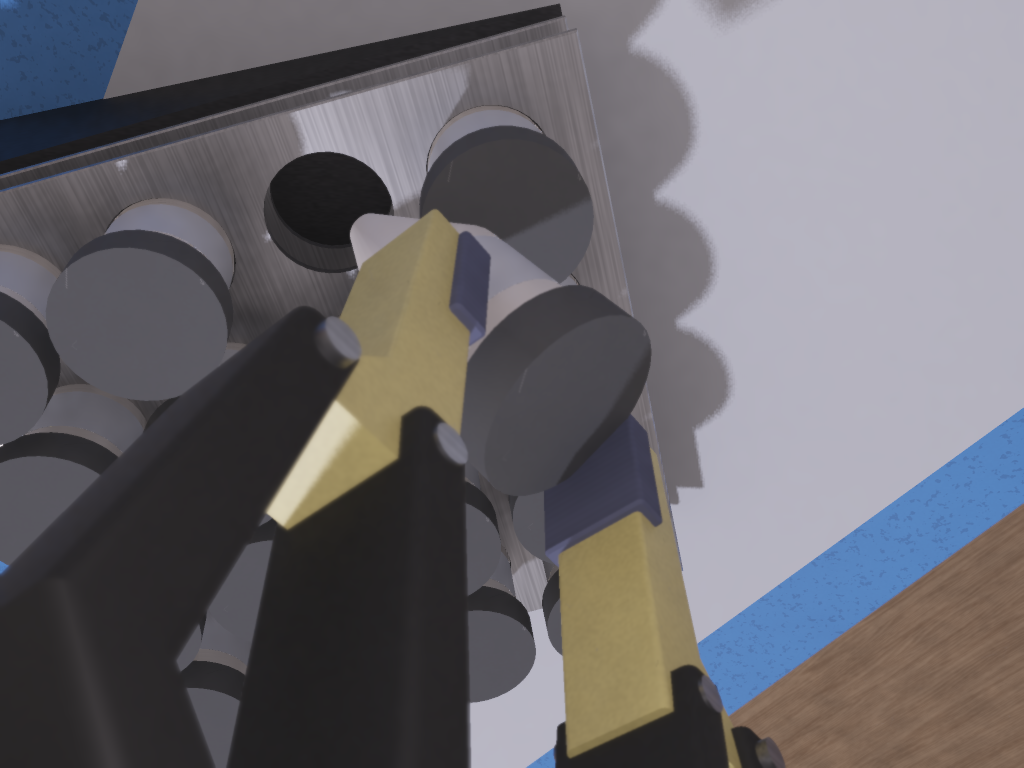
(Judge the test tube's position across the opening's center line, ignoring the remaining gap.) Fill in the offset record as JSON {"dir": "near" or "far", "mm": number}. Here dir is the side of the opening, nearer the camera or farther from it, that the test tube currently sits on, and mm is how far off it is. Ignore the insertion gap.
{"dir": "near", "mm": 10.5}
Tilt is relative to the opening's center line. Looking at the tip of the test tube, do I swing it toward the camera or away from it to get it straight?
Away
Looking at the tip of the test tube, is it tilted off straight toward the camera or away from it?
Toward
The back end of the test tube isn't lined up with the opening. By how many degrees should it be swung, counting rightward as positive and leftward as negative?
-33°
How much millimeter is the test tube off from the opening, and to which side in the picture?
7.2 mm to the right
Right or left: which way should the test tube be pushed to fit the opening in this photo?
It should be pushed to the left.
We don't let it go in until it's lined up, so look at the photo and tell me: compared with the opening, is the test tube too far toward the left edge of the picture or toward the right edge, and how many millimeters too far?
Toward the right edge, 7.2 mm
